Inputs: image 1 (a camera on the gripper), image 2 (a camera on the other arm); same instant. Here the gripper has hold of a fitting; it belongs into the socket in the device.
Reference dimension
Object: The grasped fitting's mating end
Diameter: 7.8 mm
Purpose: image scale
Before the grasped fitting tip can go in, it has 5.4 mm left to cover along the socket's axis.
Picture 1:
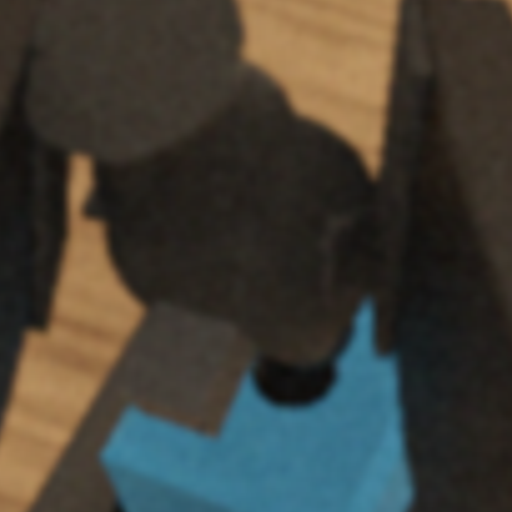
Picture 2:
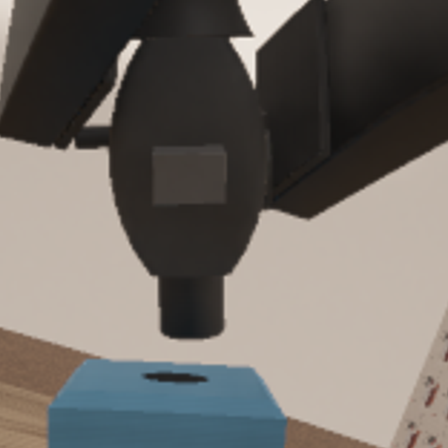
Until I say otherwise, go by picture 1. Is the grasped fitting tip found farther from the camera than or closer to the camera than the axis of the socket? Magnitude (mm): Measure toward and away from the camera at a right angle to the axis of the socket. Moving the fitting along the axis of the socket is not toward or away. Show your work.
Picture 1: tip at [314, 330], socket at [294, 370]
Picture 2: tip at [192, 331], socket at [175, 377]
Let g be the gap along the axis, d the offset away from picture 1's camera, and s the offset to the right in picture 1
s ≈ 2.5 mm
In picture 1 it looks 3.1 mm out along the axis: 0.5 g + 0.87 d - 0.01 s = 3.1
In picture 2 it looks 5.6 mm out along the axis: 0.99 g + 0.12 d + 0.09 s = 5.6
Solving: g = 5.4 mm, d = 0.5 mm
=> farther, 0.5 mm
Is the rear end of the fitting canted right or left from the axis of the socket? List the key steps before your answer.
Tip at [314, 330]
30 mm back along its center line: [212, 177]
If it were straight, that would be at [273, 123]
The difference has a component of 70.6 px left
At about 13.69 px/mm, that's 70.6 / 13.69 = 5.2 mm
Its rear end leans asin(5.2 / 30) = 10° that way, so its tip points right
=> left
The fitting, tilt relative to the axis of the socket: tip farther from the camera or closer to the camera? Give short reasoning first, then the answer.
Tip at [314, 330]
30 mm back along its center line: [212, 177]
If it were straight, that would be at [273, 123]
The difference has a component of 34.7 px closer to the camera
At about 10.86 px/mm, that's 34.7 / 10.86 = 3.2 mm
Its rear end leans asin(3.2 / 30) = 6° that way, so its tip points farther from the camera
=> farther
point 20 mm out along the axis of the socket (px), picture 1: [267, 250]
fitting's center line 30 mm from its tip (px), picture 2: [185, 78]
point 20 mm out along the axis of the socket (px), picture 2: [184, 208]
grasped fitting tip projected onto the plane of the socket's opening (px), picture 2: [189, 376]
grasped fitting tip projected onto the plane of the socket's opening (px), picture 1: [320, 360]
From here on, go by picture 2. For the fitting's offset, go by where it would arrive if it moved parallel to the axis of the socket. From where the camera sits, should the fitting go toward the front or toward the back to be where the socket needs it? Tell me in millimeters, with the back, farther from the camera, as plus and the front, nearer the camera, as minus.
-1.9 mm
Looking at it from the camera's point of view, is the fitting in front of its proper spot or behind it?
behind
